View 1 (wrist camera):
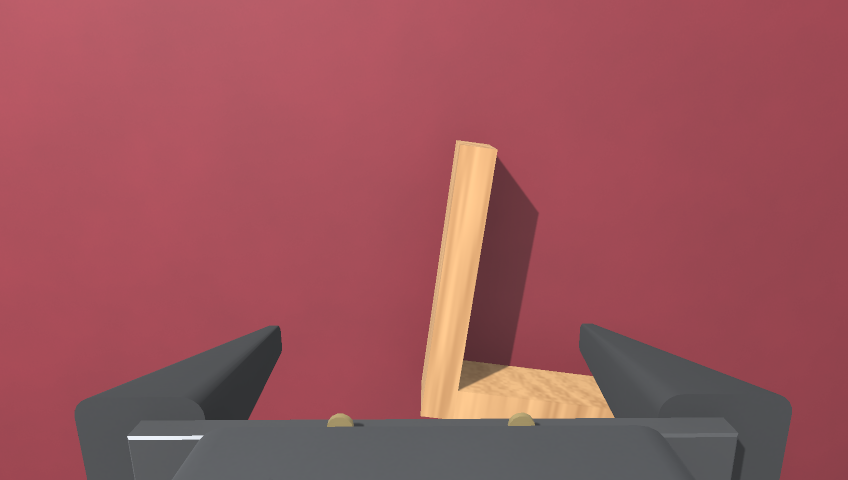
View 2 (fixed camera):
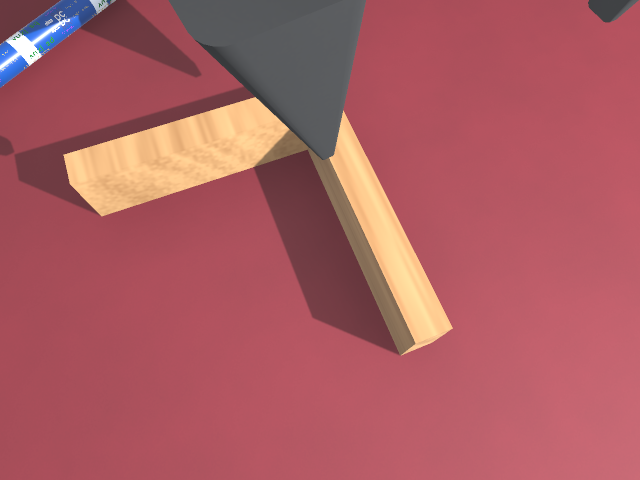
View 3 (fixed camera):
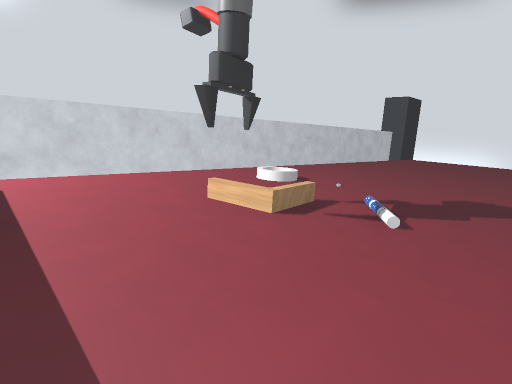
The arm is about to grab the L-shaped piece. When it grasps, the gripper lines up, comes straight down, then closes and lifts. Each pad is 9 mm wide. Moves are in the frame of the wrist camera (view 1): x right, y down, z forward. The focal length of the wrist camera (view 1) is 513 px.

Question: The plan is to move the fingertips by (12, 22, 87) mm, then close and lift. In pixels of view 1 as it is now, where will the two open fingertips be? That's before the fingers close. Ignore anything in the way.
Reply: (358, 348) and (549, 347)

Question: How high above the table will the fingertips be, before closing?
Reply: 37 mm

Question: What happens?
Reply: The fingers miss it, and close on air.
